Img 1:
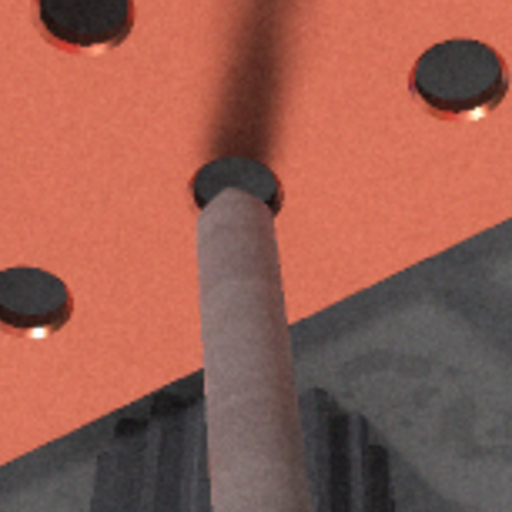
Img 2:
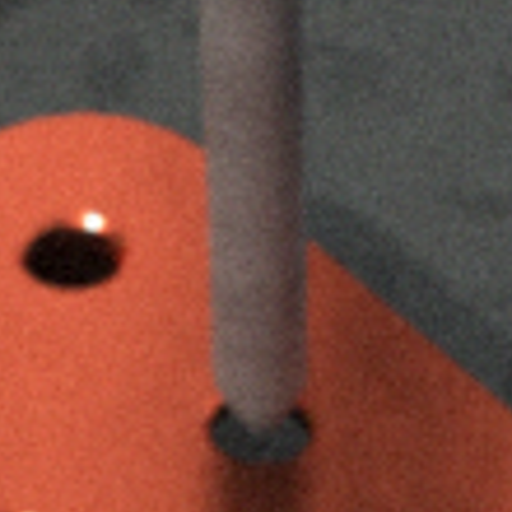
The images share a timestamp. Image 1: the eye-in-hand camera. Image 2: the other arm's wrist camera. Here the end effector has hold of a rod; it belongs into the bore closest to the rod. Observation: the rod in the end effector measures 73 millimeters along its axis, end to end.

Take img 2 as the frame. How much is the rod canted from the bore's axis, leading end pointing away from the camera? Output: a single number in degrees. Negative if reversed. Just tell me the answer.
-5

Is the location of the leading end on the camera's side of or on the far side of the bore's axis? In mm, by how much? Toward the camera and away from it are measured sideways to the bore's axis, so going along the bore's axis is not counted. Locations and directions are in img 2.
0.2 mm to the camera's side

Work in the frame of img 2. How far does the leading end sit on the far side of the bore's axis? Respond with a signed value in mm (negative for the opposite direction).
-0.2
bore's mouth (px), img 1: [234, 195]
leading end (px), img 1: [232, 198]
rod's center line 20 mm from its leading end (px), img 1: [246, 344]
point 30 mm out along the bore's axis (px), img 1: [223, 443]
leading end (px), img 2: [262, 421]
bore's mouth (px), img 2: [260, 421]
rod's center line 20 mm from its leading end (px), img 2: [256, 212]
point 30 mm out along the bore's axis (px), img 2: [275, 122]
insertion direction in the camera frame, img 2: [-0.02, 0.71, 0.71]
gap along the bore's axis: 0.3 mm
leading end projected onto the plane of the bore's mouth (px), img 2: [262, 423]
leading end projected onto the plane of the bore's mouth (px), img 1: [232, 196]

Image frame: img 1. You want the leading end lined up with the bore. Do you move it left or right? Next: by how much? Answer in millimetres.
0.2 mm right

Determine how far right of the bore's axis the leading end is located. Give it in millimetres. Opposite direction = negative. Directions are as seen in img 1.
-0.2
